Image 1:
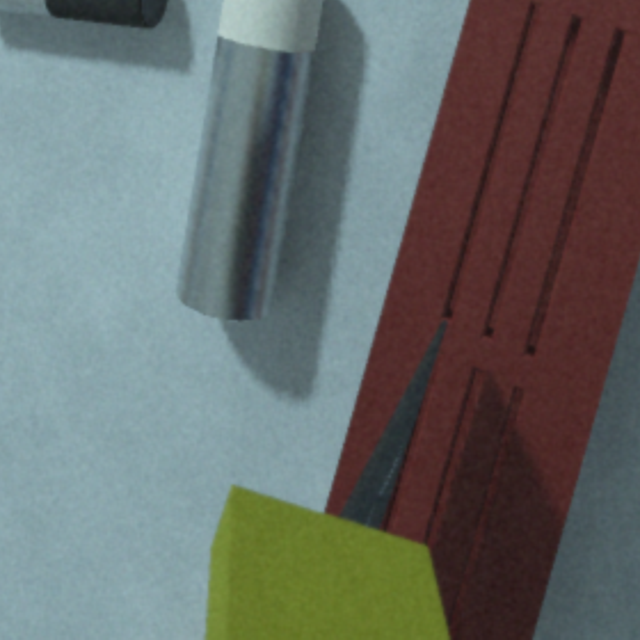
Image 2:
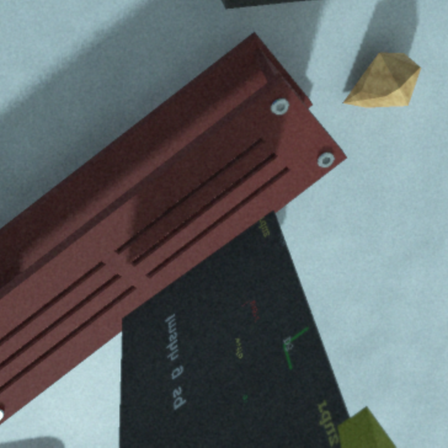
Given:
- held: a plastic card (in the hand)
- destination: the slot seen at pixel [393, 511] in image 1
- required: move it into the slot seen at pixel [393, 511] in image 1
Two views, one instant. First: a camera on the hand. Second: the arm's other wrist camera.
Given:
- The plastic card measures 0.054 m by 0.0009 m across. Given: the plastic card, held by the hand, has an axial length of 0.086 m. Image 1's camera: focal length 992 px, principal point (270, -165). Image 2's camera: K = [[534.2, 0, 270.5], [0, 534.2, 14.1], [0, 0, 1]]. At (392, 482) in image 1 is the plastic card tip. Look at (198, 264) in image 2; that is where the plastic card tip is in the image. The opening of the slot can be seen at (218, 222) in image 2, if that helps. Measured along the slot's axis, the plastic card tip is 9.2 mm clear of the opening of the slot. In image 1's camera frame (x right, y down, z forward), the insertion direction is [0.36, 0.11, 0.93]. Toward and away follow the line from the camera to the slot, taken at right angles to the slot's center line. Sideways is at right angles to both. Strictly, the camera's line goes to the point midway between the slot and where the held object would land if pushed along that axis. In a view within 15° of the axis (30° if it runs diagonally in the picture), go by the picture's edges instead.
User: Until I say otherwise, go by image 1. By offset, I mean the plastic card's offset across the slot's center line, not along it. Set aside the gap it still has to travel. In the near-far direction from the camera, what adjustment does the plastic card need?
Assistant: Move it farther from the camera.
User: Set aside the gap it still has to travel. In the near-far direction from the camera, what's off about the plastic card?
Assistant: It's too near the camera.
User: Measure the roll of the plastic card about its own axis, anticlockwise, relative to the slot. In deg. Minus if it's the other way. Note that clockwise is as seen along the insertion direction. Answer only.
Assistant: -2
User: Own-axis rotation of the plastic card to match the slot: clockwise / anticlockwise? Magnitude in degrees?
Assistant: 2° anticlockwise
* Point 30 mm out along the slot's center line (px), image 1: (339, 623)
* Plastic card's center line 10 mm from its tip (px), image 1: (376, 515)
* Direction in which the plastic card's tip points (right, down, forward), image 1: [0.35, 0.11, 0.93]
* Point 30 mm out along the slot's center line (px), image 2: (235, 302)
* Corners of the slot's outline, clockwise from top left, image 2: (149, 272), (284, 169), (286, 171), (152, 274)
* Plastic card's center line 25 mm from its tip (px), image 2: (209, 339)
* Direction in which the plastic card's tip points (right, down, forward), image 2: [-0.23, -0.32, 0.92]
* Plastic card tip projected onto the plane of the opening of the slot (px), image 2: (195, 241)
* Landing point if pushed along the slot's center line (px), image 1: (405, 455)
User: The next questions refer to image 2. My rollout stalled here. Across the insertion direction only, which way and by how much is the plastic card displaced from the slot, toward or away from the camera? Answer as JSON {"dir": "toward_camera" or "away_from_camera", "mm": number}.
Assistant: {"dir": "away_from_camera", "mm": 5.1}
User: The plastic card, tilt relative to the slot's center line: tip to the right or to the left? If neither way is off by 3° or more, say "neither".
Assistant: neither
